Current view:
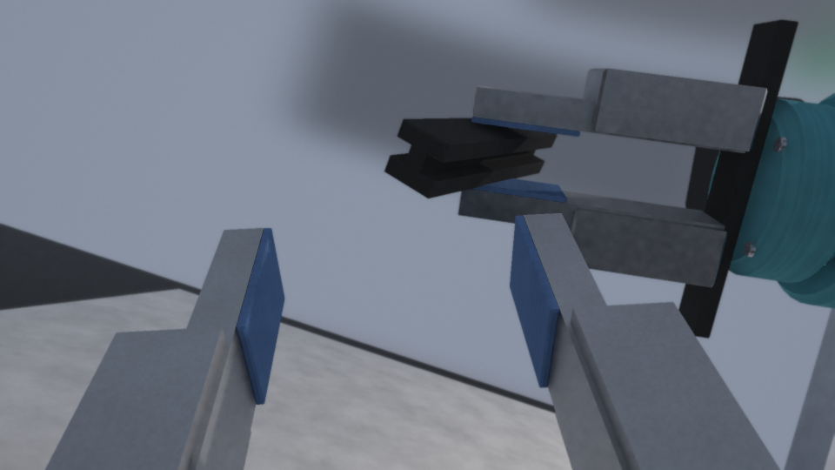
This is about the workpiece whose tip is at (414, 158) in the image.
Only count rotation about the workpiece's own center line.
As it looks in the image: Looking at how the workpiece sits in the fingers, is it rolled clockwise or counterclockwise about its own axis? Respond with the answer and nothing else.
clockwise
